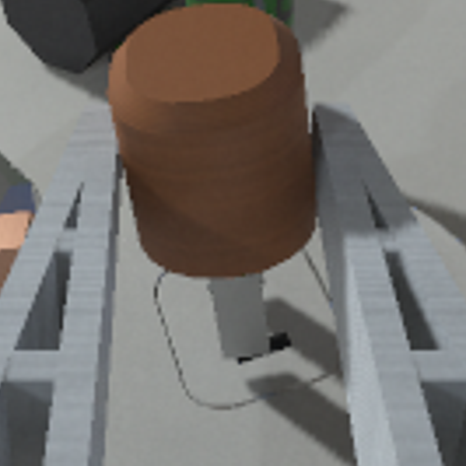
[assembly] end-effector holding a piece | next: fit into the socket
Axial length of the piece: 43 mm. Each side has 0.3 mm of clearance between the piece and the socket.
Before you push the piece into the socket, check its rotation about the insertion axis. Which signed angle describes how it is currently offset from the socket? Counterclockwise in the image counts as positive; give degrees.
-13.5°
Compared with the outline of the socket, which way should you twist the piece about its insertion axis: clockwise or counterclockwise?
Twist it counterclockwise.
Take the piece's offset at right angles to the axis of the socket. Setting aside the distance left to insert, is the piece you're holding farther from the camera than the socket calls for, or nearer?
Nearer
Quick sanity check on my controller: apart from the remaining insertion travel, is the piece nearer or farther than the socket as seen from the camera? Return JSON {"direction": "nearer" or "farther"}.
{"direction": "nearer"}
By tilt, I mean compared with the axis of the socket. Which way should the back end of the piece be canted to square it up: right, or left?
It should be canted left.
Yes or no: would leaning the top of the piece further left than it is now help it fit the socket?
yes
